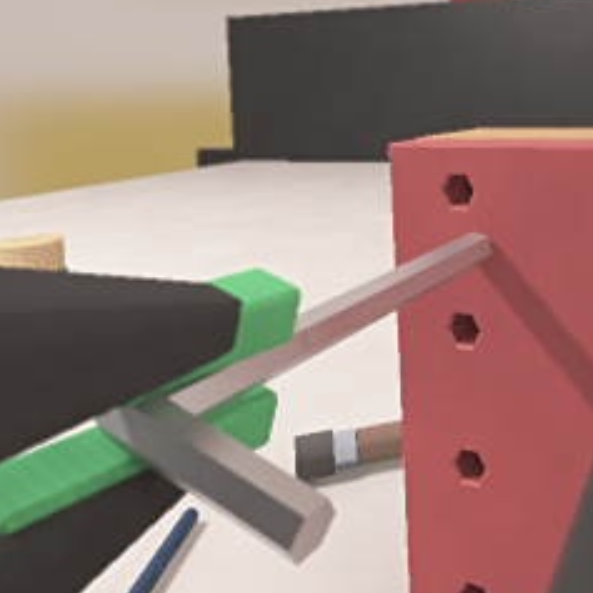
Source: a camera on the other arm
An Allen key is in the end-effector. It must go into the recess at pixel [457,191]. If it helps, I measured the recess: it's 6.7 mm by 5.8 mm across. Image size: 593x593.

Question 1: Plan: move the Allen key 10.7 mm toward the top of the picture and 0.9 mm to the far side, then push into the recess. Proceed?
No. Swing the Allen key's tail end 2.8° toward the top of the picture, pivoting on its tip. Twist it 17.3° counterclockwise, as seen from its tail end. Then make that move, and guide it straight in.
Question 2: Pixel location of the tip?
[478, 246]
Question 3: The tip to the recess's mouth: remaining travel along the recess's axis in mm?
0.3 mm
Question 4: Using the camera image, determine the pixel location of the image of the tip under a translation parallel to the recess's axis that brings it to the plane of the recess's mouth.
[479, 246]
